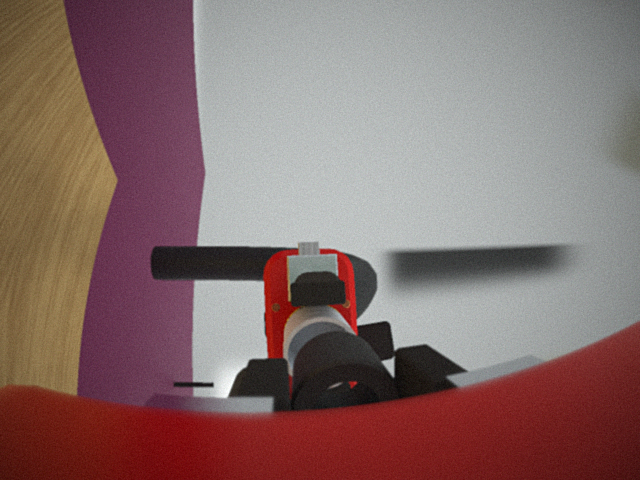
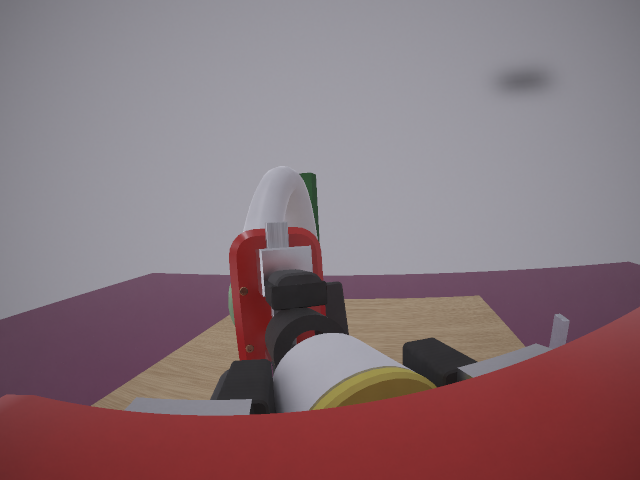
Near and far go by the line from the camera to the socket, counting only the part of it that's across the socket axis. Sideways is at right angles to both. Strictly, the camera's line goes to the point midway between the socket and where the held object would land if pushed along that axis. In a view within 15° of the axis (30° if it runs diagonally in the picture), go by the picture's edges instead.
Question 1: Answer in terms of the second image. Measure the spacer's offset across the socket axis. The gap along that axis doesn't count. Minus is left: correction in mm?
-3.6 mm
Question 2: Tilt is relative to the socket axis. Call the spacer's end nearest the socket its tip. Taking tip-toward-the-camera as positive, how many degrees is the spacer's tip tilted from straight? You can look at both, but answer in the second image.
2 degrees
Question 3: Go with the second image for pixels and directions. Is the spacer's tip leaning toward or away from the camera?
It's leaning toward the camera.
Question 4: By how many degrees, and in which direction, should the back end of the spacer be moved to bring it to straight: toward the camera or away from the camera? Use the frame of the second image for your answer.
2°, toward the camera
